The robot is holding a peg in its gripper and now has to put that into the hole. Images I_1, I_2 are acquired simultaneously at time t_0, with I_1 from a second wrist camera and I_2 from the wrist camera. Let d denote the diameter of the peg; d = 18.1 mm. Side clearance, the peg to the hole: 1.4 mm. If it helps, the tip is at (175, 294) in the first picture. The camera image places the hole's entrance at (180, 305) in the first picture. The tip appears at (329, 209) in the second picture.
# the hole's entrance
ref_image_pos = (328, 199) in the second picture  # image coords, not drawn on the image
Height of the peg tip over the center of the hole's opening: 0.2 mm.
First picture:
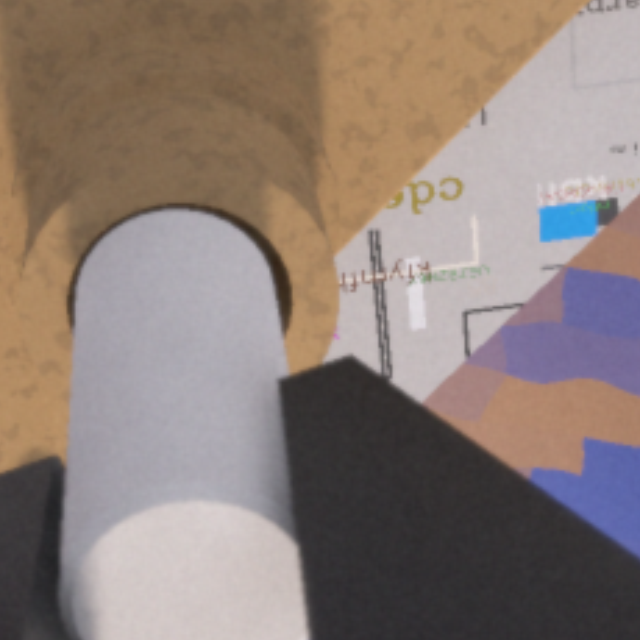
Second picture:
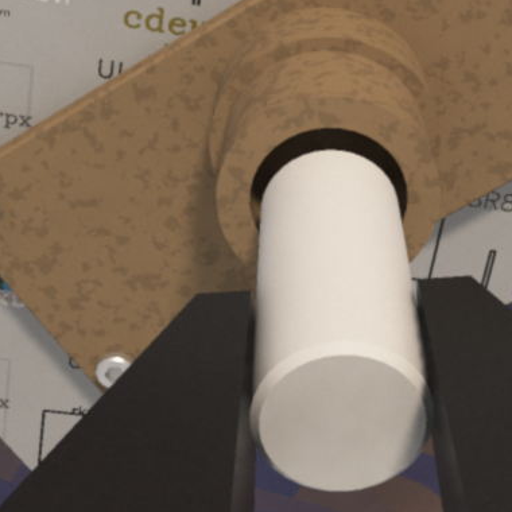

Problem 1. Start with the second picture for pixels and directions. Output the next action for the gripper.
Move the peg 1.3 mm closer to the camera. Then push it straight in.
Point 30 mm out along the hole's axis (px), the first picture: (192, 493)
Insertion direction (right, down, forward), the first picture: [-0.05, -0.40, 0.92]
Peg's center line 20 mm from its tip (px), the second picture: (334, 290)
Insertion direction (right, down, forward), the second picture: [-0.05, -0.40, 0.92]
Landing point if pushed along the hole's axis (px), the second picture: (329, 208)
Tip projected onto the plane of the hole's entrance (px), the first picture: (175, 294)

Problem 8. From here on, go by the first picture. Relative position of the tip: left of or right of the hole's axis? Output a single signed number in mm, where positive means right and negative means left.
-0.4
